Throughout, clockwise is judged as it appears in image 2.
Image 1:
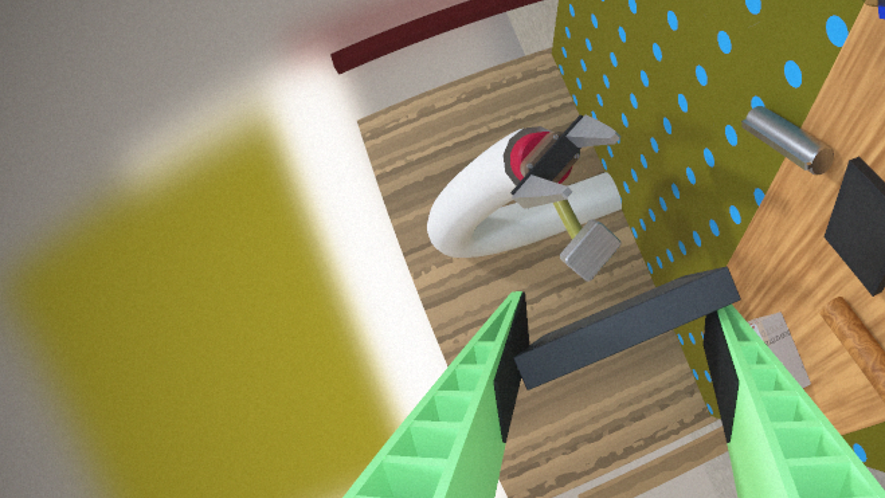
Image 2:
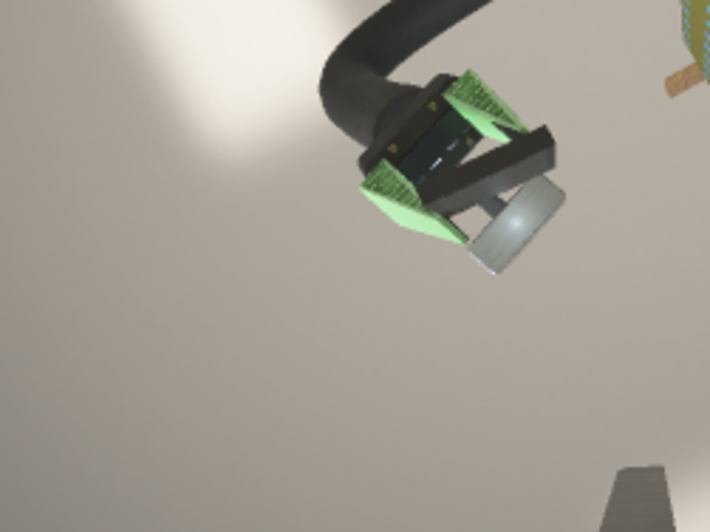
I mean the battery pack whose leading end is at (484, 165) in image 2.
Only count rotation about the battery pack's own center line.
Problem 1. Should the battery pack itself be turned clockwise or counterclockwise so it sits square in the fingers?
counterclockwise
